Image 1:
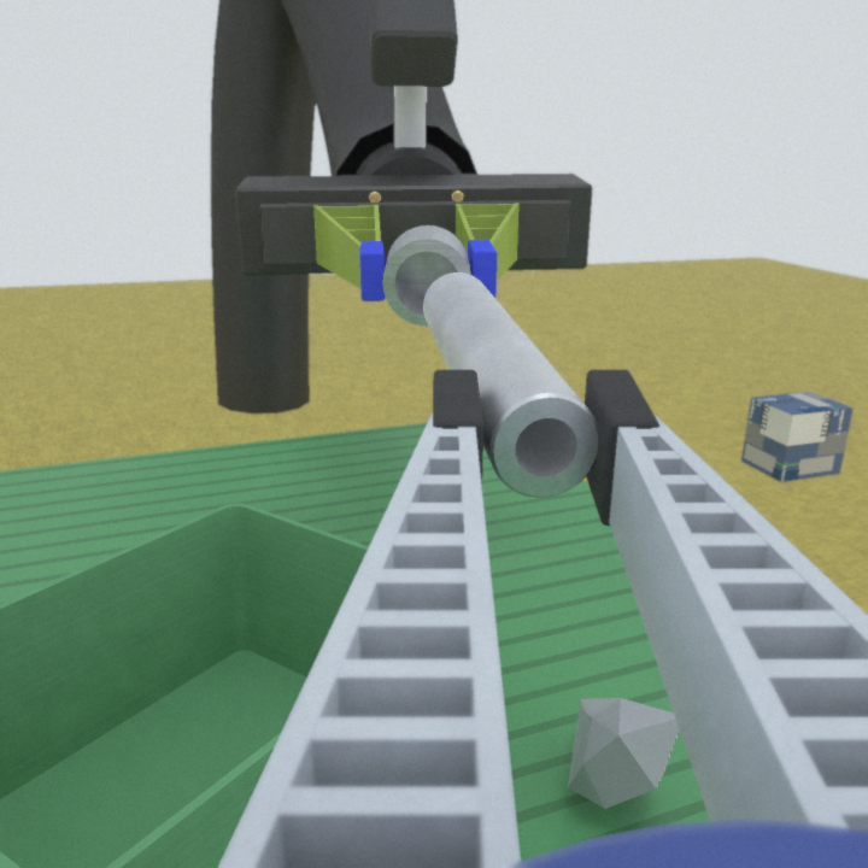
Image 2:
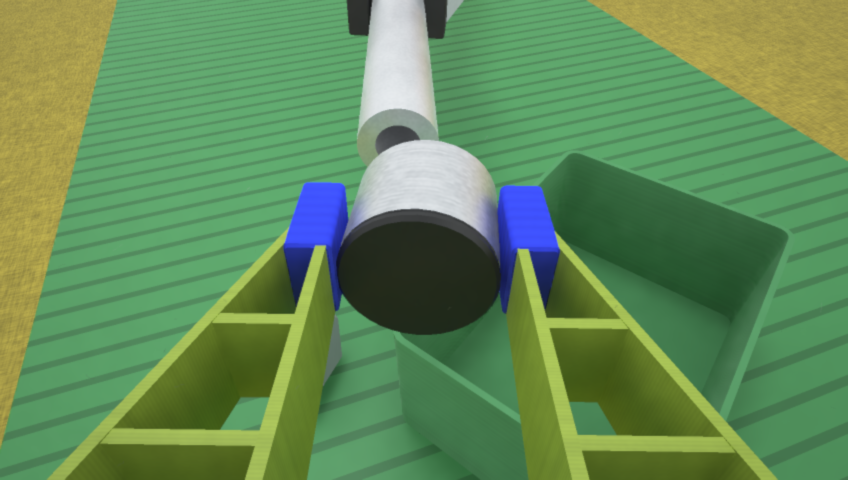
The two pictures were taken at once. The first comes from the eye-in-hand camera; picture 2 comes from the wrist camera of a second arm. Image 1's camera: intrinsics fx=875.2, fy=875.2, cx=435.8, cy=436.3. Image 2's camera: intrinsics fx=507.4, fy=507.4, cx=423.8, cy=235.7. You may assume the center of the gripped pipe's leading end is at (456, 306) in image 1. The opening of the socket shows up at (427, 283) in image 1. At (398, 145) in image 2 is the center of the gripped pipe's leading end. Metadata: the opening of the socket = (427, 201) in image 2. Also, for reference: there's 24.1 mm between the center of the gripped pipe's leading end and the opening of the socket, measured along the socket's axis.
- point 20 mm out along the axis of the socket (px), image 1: (426, 300)
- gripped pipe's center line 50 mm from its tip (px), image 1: (484, 350)
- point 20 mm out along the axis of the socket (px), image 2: (433, 153)
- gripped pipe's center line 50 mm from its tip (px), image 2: (398, 60)
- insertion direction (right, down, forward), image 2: [-0.08, 0.64, -0.77]
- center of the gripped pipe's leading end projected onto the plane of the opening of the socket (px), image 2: (384, 201)
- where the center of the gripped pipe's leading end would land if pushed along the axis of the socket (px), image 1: (455, 285)
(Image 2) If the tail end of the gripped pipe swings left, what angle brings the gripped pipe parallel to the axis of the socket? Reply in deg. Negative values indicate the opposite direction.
-7
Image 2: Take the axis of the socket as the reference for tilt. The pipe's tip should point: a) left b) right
a
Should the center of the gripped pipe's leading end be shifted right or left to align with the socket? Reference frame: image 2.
right
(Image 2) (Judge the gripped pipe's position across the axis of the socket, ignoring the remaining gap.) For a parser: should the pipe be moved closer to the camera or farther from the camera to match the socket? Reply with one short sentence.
It should be moved closer to the camera.
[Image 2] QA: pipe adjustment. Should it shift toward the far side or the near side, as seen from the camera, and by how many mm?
Near side, 2 mm
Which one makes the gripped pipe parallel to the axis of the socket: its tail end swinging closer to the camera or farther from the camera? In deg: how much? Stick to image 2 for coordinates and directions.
farther, 2°
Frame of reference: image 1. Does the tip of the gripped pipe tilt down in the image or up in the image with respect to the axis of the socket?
down
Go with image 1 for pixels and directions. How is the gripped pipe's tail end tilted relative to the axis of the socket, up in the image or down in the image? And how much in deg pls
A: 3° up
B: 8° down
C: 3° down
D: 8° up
A
